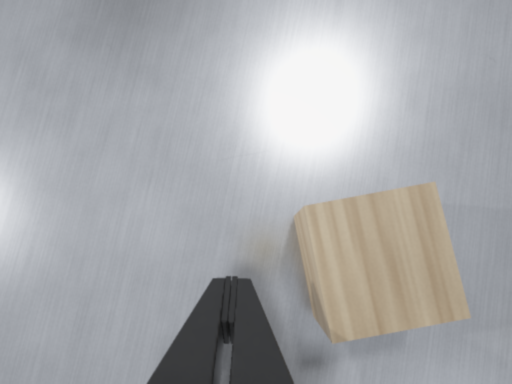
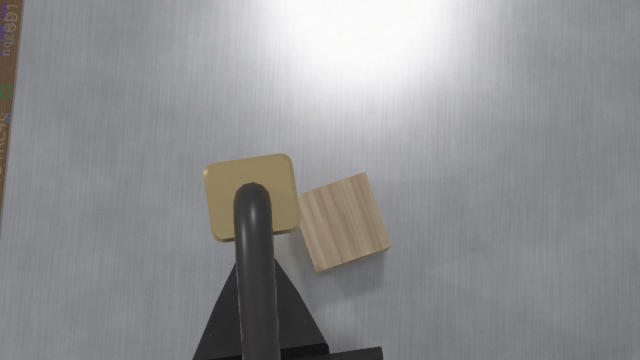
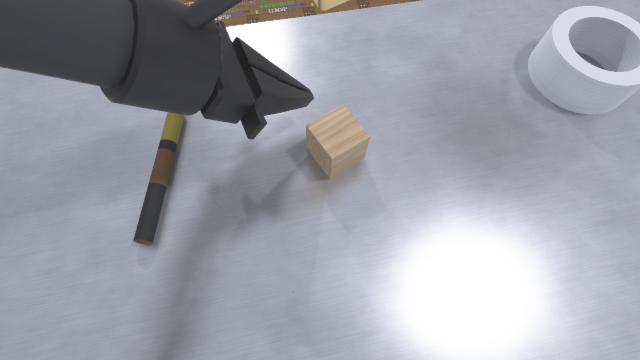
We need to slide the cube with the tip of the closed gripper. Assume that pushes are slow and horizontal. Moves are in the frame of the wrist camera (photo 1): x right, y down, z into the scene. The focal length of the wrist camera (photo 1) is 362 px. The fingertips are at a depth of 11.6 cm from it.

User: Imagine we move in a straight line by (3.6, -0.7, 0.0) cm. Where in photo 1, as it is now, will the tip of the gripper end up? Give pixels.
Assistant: (345, 265)

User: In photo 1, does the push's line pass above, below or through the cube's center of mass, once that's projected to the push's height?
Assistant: Through it

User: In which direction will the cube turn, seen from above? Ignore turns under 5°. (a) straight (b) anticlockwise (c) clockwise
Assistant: a

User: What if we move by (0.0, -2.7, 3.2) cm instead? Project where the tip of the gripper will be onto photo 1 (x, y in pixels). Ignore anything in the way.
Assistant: (237, 201)

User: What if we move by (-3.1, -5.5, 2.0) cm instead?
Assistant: (153, 127)

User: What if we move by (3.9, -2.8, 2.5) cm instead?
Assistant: (336, 199)

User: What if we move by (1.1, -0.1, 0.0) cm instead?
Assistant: (267, 285)

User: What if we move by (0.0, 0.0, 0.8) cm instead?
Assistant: (234, 281)
